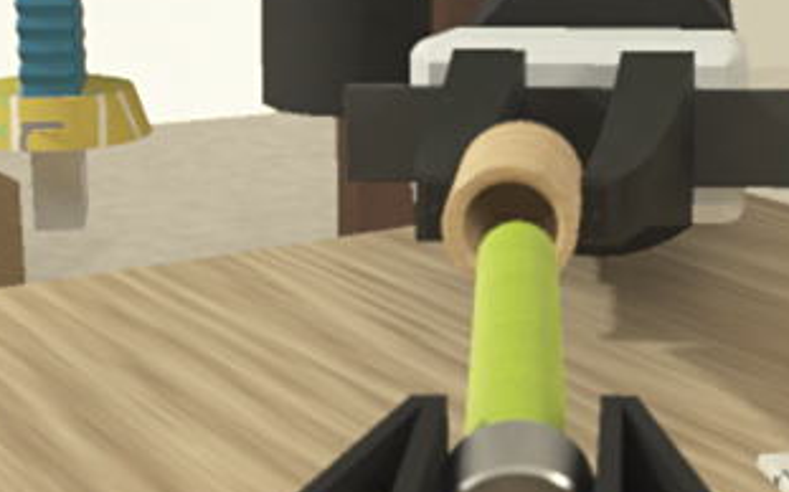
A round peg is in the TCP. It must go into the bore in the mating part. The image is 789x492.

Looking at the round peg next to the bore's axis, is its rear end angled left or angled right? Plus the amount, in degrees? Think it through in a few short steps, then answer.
Tip at (517, 259)
50 mm back along its center line: (516, 422)
If it were straight, that would be at (482, 422)
The difference has a component of 33.0 px right
At about 9.63 px/mm, that's 33.0 / 9.63 = 3.4 mm
Its rear end leans asin(3.4 / 50) = 4° that way, so its tip points left
Answer: 4 degrees right

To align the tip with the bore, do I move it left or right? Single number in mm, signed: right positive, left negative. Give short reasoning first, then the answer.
Tip at (517, 259), bore at (509, 229)
Gap along the axis ≈ 12.0 mm
Pushed straight in, it lands at (523, 230)
Its miss has a component of 13.8 px right
Scale that way ≈ 7.13 px/mm
Offset = 13.8 / 7.13 = 1.9 mm
Answer: -1.9

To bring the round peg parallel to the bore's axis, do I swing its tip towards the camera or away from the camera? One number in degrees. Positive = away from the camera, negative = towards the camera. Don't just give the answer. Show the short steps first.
If it were straight, the round peg would be seen about 20° from end-on
It's seen about 20° from end-on
Its rear end leans 20 - 20 = 0°
Answer: 0

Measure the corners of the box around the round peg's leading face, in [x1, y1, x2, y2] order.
[478, 222, 556, 295]

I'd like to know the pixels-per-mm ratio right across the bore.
7.1
